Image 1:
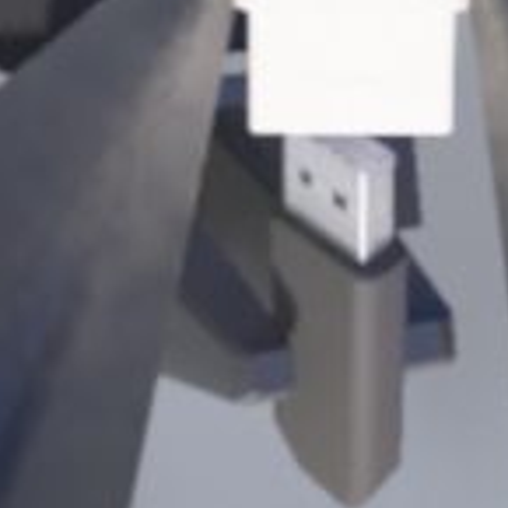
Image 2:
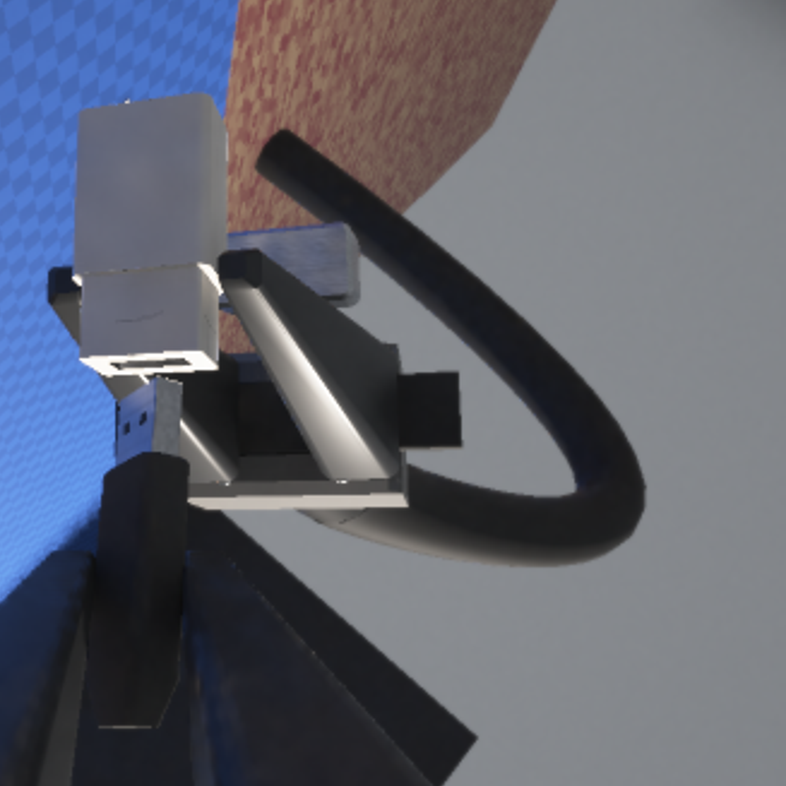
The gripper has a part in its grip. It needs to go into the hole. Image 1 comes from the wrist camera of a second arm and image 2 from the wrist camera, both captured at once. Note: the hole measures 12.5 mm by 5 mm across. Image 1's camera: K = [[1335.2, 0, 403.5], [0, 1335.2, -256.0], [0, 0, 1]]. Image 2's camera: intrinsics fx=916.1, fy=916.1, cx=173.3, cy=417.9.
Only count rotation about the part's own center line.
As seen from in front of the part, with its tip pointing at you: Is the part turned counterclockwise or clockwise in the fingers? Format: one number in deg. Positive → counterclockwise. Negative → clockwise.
28
